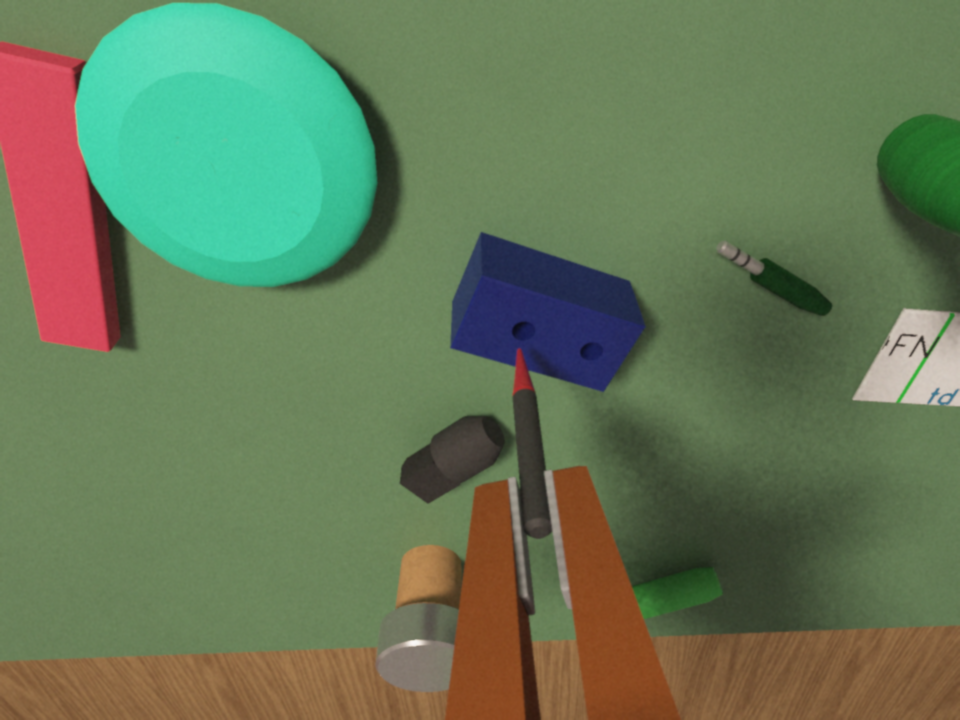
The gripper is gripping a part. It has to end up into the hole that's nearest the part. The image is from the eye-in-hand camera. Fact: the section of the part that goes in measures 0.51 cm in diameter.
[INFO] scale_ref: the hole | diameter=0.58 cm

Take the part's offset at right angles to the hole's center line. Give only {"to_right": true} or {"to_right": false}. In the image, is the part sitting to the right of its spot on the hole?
{"to_right": false}
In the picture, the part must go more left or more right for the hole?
More right
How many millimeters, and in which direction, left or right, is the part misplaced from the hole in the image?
1 mm, left
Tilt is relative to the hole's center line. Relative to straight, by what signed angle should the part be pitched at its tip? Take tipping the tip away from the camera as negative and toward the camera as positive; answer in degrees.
+2°
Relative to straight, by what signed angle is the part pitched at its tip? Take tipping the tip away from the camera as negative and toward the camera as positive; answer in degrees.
-2°
